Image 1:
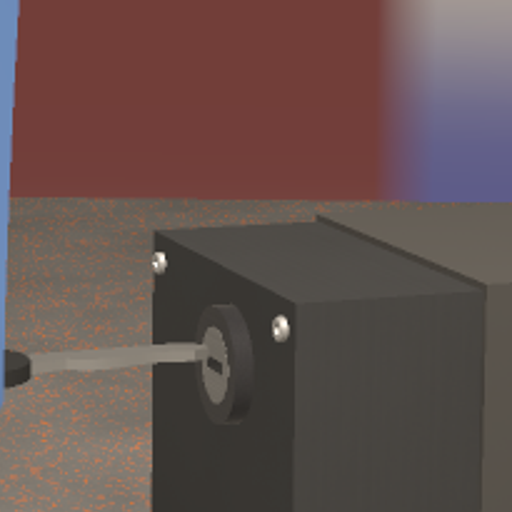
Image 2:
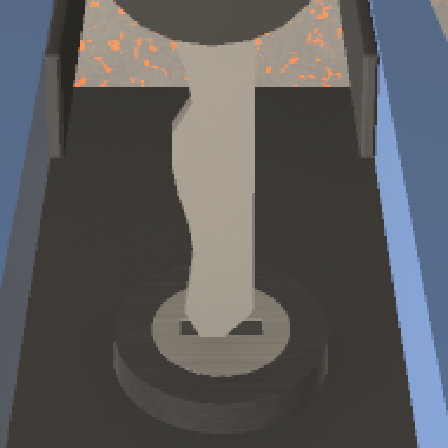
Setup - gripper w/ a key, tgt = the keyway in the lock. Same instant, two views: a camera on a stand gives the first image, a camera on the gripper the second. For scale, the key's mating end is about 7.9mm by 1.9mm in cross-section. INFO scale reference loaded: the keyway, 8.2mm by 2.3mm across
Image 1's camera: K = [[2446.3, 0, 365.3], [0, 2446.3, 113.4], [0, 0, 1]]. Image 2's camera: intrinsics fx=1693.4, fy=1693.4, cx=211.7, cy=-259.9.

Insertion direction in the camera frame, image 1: [0.92, -0.03, 0.39]
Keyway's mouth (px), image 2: (221, 327)
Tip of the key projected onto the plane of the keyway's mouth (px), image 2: (212, 346)
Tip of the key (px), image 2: (212, 330)
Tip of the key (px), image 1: (206, 351)
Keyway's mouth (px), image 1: (214, 365)
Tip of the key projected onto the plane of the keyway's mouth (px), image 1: (216, 350)
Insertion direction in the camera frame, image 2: [0.00, 0.94, 0.35]
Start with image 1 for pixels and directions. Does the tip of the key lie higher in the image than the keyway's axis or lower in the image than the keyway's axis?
Higher
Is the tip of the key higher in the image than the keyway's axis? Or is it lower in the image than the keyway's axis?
Higher
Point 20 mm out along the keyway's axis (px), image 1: (108, 373)
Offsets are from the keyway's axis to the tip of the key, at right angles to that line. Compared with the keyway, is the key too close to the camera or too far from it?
Too close
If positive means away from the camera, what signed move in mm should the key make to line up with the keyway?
+1.5 mm
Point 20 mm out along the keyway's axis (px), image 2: (221, 157)
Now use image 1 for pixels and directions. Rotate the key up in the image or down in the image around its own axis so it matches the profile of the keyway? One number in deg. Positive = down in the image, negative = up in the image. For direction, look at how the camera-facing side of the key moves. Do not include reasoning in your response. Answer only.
0.0
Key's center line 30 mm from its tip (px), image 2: (212, 63)
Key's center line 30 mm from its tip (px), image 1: (43, 363)
